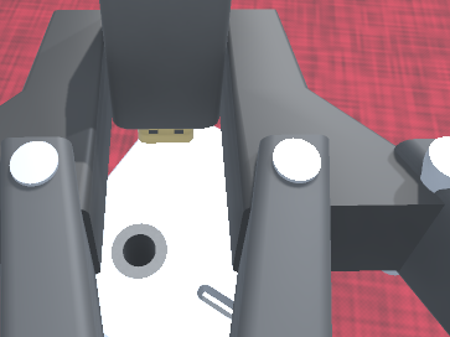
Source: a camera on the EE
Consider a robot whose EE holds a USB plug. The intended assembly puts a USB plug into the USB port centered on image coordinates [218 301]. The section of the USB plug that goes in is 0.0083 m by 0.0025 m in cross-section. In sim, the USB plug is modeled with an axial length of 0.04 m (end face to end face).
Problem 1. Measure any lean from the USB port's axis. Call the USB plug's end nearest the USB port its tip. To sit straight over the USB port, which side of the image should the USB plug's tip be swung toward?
Right
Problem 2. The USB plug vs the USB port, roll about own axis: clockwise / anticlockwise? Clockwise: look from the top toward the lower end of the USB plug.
Anticlockwise
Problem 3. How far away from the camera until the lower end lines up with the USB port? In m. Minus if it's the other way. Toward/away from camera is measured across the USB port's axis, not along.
-0.008
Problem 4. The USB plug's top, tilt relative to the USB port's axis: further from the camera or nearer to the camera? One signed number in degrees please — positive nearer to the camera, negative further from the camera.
2
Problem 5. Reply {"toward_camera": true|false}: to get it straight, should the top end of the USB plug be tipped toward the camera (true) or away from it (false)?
{"toward_camera": false}
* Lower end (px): (166, 136)
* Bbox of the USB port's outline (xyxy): [197, 284, 240, 318]
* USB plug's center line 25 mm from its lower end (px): (165, 22)
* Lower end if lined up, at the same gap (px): (224, 182)
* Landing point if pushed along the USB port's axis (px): (174, 261)
